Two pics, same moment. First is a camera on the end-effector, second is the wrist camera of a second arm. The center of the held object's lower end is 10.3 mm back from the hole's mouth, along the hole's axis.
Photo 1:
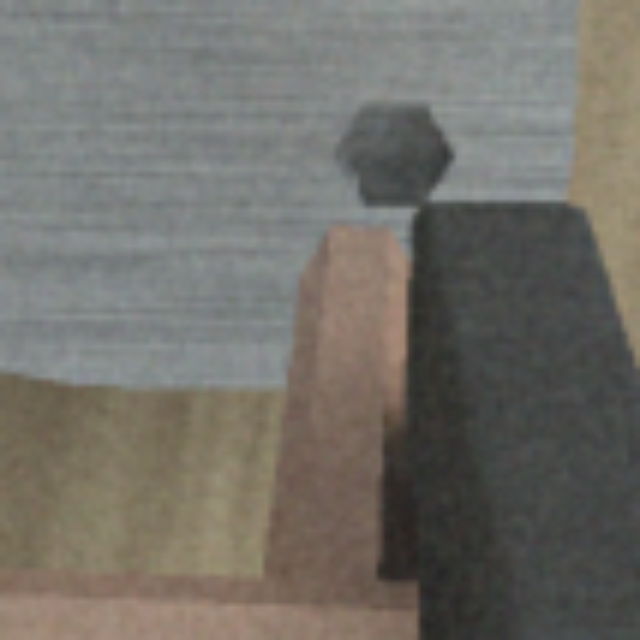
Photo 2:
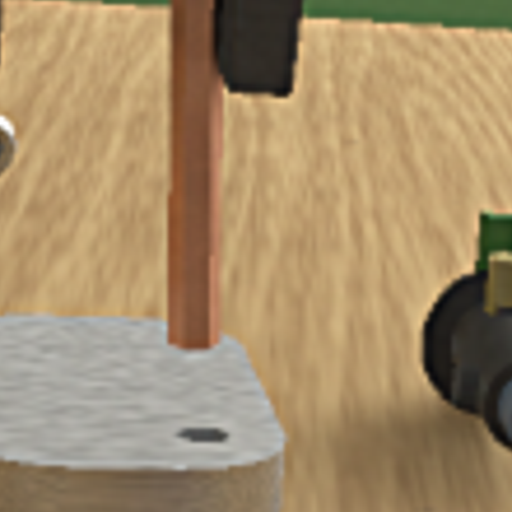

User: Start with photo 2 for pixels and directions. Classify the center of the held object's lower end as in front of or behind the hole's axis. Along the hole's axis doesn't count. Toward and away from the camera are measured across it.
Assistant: In front

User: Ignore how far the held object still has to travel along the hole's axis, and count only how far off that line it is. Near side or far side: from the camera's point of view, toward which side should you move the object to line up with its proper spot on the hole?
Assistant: Far side
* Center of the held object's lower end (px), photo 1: [359, 274]
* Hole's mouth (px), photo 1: [393, 155]
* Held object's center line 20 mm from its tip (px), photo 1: [351, 396]
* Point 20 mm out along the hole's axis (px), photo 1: [413, 257]
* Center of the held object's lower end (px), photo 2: [194, 345]
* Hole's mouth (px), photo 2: [203, 434]
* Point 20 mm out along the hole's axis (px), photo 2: [215, 244]
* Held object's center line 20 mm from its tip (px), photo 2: [195, 147]
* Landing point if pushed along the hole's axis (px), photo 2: [188, 443]
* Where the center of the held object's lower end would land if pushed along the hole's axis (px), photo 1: [352, 220]
